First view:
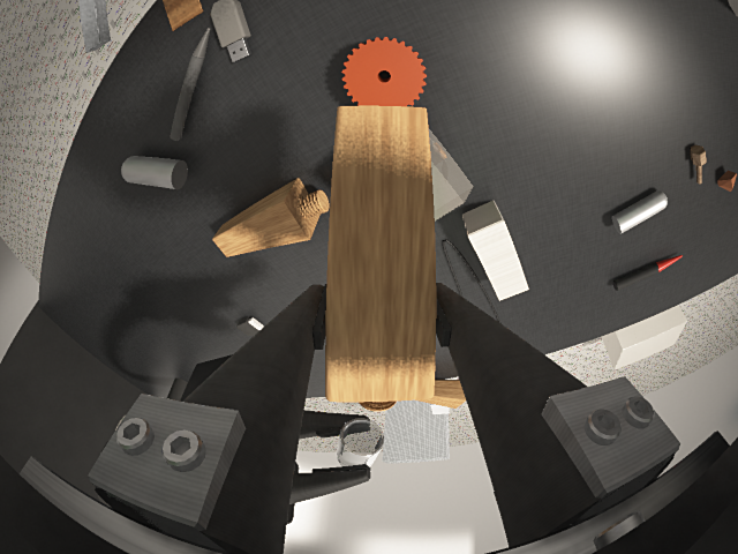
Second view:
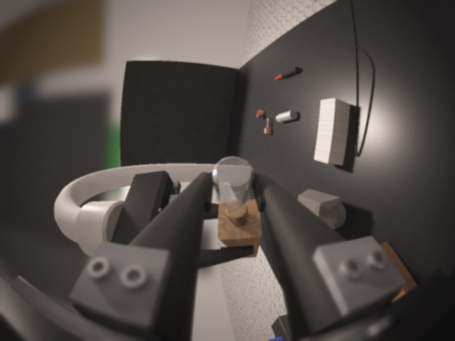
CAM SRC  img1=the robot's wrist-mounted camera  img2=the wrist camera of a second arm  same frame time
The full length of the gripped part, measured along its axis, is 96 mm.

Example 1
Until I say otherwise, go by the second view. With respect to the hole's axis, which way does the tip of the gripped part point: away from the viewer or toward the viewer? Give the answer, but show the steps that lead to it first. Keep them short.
Tip at (236, 208)
50 mm back along its center line: (243, 235)
If it were straight, that would be at (233, 227)
The difference has a component of 6.8 px toward the viewer
At about 0.99 px/mm, that's 6.8 / 0.99 = 6.9 mm
Its back end leans asin(6.9 / 50) = 8° that way, so its tip points away from the viewer
Answer: Away
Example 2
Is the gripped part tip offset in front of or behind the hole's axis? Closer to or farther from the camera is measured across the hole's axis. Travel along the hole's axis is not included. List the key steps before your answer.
The second view: tip at (236, 208), hole at (231, 193)
The first view: tip at (377, 397), hole at (362, 436)
Let g be the gap along the axis, d the offset away from the second view's camera, and s the offset to the right in the second view
s ≈ 4.2 mm
In the second view it looks 10.4 mm out along the axis: 0.45 g - 0.89 d + 0.04 s = 10.4
In the first view it looks 16.2 mm out along the axis: 0.44 g + 0.39 d + 0.81 s = 16.2
Solving: g = 27.1 mm, d = 2.2 mm
Answer: Behind
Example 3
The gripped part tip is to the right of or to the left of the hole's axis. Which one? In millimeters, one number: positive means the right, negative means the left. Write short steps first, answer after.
Tip at (236, 208), hole at (231, 193)
Gap along the axis ≈ 27.2 mm
Pushed straight in, it lands at (239, 191)
Its miss has a component of 7.2 px to the right
Scale that way ≈ 1.71 px/mm
Offset = 7.2 / 1.71 = 4.2 mm
Answer: +4.2
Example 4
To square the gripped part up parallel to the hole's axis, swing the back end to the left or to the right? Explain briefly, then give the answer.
Tip at (236, 208)
50 mm back along its center line: (243, 235)
If it were straight, that would be at (233, 227)
The difference has a component of 11.2 px to the right
At about 1.04 px/mm, that's 11.2 / 1.04 = 10.8 mm
Its back end leans asin(10.8 / 50) = 12° that way, so its tip points to the left
Answer: Left
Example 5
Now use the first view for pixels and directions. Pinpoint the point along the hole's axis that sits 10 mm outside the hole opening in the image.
(366, 426)
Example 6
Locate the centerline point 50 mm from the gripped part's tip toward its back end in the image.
(379, 276)
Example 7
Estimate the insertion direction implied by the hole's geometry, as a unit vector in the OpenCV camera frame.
[-0.17, 0.81, 0.56]
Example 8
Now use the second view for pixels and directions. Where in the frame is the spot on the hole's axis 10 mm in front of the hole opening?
(231, 200)
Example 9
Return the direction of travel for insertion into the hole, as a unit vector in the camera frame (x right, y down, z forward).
[0.02, -0.56, -0.83]
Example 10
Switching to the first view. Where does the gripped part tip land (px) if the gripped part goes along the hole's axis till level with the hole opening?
(365, 427)
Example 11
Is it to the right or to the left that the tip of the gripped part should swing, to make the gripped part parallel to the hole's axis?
Left
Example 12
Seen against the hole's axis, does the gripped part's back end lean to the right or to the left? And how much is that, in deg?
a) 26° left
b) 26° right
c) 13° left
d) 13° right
c
